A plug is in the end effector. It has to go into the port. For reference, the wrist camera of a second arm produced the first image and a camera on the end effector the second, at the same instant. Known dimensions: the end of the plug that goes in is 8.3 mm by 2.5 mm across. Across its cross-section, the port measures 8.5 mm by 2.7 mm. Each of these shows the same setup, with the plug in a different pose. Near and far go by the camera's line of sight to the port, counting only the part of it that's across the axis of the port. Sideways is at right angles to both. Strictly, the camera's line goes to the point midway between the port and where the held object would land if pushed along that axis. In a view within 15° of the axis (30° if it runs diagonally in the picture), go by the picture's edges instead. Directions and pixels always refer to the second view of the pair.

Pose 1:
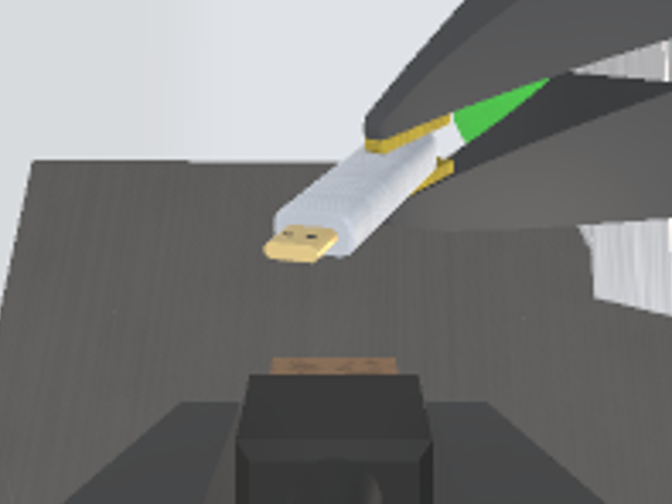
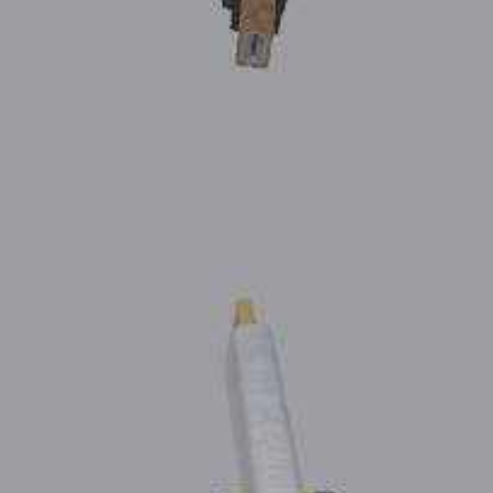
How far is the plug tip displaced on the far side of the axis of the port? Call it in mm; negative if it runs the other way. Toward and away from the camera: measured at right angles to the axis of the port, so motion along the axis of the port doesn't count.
6.1
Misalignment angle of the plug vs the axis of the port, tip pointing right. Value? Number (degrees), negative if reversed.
-11
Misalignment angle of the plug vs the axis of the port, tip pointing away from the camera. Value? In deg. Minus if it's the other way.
24
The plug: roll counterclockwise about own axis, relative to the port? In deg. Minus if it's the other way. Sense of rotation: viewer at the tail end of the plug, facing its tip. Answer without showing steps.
-3
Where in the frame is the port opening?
[254, 48]

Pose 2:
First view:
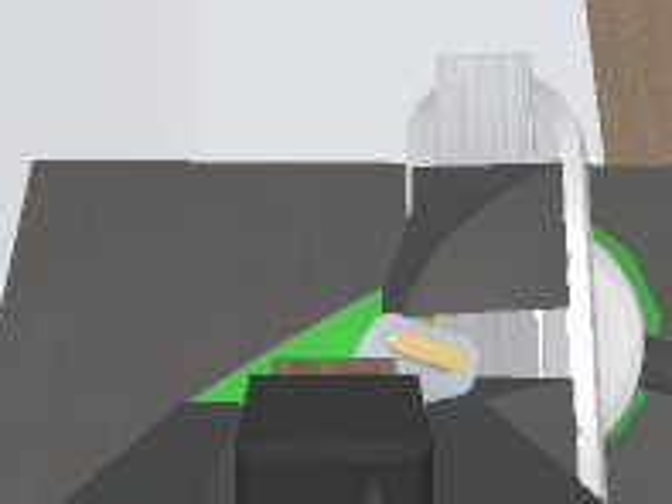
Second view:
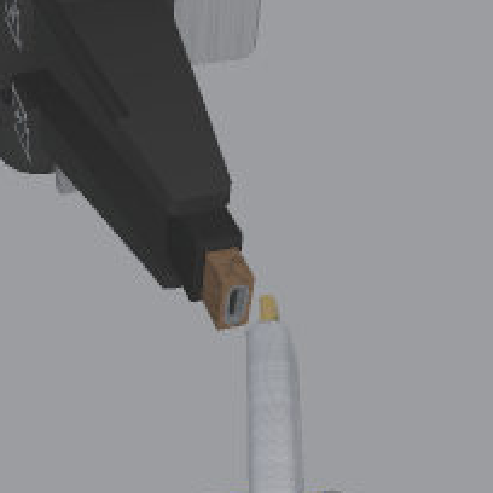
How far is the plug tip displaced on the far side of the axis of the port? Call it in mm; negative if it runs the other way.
-9.0
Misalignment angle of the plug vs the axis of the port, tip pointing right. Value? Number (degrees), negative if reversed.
20
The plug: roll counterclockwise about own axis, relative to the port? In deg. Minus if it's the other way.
18
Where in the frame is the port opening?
[236, 304]

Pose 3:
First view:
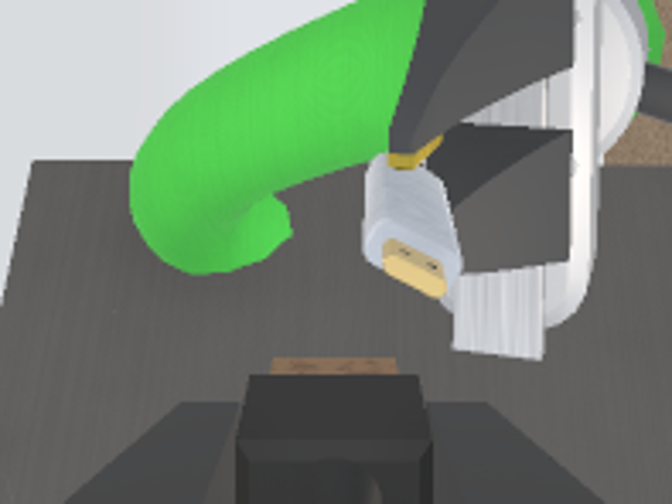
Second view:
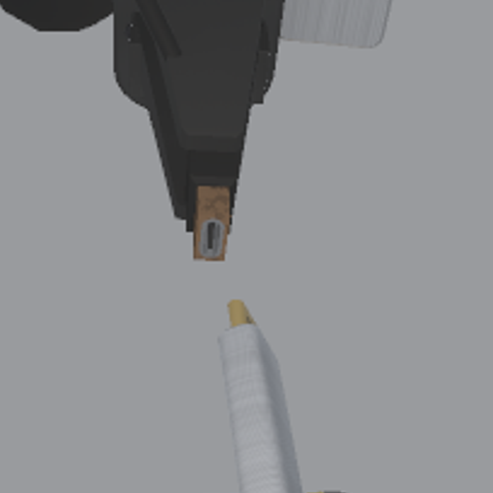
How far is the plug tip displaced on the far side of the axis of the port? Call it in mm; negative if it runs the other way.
-9.1
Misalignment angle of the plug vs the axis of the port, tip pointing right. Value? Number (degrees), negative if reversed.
-5
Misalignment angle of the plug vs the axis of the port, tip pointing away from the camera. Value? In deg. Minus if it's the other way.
1
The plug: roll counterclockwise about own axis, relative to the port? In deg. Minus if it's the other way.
27
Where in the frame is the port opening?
[211, 238]

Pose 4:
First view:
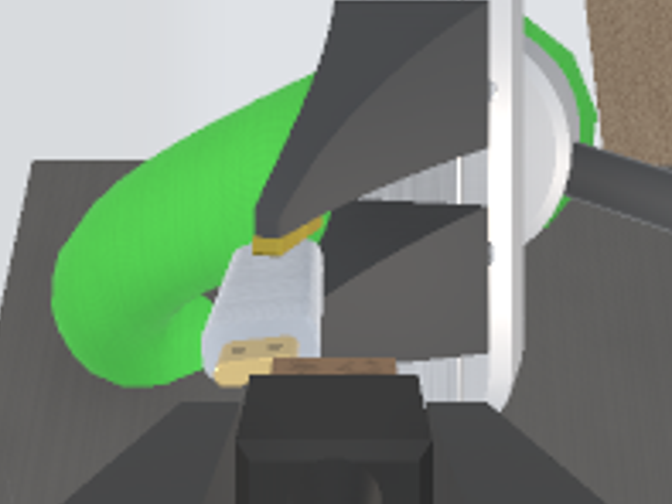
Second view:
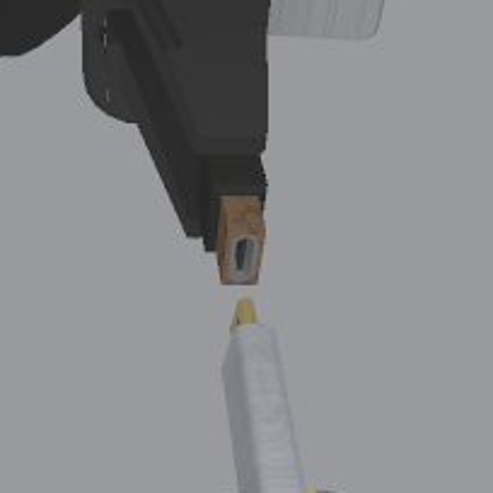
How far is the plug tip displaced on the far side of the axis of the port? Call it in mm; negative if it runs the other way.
7.5
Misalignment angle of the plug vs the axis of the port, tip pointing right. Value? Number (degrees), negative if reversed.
0
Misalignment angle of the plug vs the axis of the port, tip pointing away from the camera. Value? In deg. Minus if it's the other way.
0
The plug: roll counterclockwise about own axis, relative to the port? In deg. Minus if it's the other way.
-6
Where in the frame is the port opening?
[243, 258]

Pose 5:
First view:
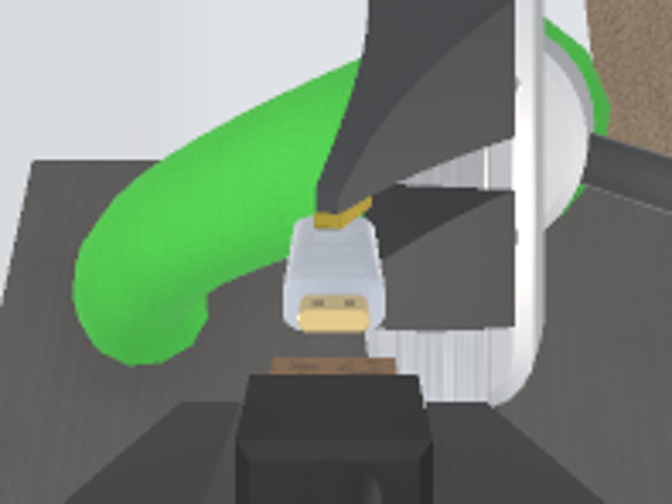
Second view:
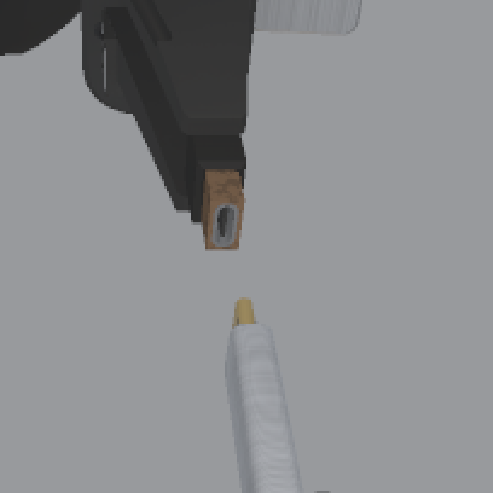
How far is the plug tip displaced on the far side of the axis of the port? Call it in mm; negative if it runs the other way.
0.0
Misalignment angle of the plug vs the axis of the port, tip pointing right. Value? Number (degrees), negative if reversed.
0
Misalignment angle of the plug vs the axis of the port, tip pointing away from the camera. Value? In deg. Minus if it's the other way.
0
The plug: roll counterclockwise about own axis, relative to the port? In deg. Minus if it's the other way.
0
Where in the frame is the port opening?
[225, 225]

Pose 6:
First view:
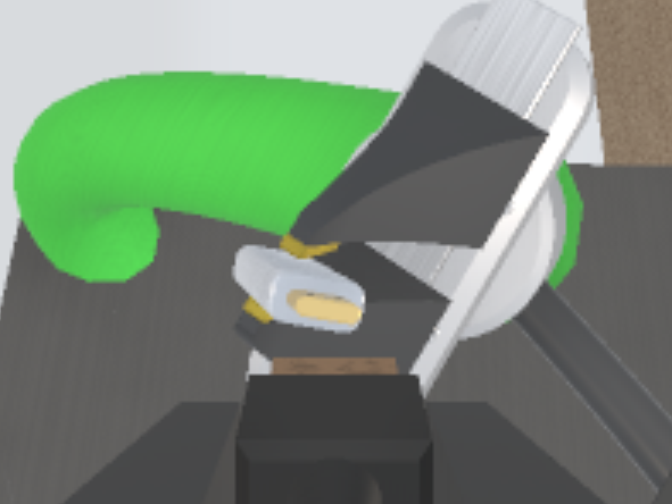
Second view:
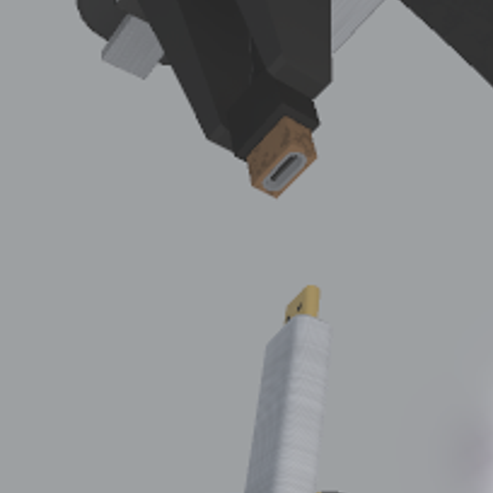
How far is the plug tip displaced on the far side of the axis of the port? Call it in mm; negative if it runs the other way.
-0.5
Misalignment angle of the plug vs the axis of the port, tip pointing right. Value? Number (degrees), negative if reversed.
14
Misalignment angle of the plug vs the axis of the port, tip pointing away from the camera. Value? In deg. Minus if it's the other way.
-3
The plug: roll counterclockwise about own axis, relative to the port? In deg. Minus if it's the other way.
12
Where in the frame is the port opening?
[284, 171]
